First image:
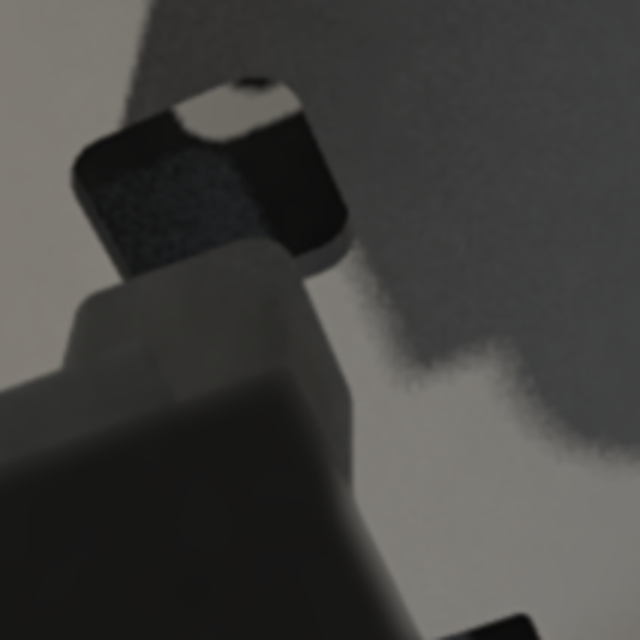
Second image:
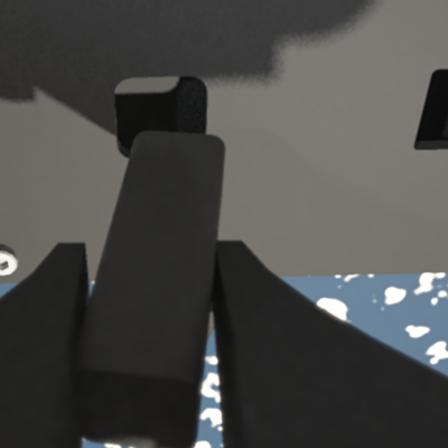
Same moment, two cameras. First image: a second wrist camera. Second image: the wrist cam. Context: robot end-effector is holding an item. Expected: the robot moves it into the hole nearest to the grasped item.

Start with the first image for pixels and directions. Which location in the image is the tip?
(213, 363)
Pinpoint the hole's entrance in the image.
(214, 207)
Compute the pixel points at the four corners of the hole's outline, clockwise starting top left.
(52, 158), (280, 60), (369, 254), (154, 338)
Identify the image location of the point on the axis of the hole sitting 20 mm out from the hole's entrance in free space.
(237, 445)
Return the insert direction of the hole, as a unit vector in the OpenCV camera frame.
[-0.01, -0.64, 0.77]
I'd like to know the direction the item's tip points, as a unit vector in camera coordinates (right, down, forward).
[0.10, -0.55, 0.83]
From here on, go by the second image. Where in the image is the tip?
(178, 170)
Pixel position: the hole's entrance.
(161, 119)
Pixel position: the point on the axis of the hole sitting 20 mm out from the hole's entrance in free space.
(164, 205)
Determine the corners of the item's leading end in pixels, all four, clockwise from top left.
(133, 129), (226, 135), (221, 208), (135, 202)
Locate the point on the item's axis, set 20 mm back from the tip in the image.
(157, 282)
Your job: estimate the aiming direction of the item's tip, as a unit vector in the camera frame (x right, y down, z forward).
[0.16, -0.67, 0.73]
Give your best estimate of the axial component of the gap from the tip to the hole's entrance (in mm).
11
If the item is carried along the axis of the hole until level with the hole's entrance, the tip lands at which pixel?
(175, 128)
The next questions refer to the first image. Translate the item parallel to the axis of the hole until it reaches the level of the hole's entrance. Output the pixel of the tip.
(203, 246)
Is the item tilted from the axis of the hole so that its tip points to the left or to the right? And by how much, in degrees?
6° right
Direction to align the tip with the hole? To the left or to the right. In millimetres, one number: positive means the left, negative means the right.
-1
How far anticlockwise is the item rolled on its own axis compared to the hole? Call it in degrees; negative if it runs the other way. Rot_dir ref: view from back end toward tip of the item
-1
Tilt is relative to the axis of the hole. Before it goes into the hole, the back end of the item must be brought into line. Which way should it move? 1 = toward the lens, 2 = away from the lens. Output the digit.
2
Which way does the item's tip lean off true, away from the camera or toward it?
Away
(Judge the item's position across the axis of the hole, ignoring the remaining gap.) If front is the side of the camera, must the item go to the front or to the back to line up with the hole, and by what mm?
To the front, 2 mm.
